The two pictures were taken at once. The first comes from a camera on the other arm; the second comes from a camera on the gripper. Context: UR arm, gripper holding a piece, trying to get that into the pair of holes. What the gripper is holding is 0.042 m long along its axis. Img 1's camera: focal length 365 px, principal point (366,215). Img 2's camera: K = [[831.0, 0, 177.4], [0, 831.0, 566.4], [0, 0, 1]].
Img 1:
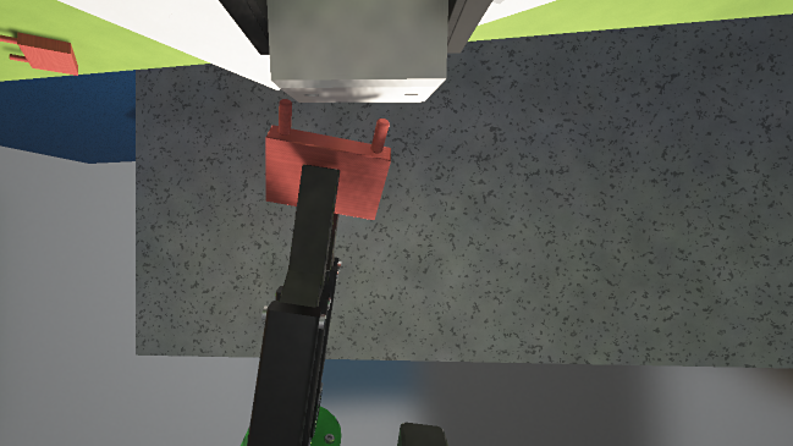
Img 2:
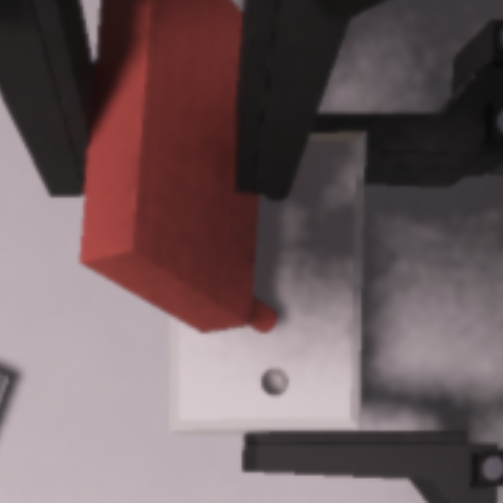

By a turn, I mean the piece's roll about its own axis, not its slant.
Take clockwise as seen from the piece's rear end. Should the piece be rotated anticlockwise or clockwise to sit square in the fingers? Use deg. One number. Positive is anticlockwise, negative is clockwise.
5
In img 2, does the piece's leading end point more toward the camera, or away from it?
Away
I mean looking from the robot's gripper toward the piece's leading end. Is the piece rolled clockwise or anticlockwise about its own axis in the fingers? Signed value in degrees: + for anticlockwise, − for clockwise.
-5
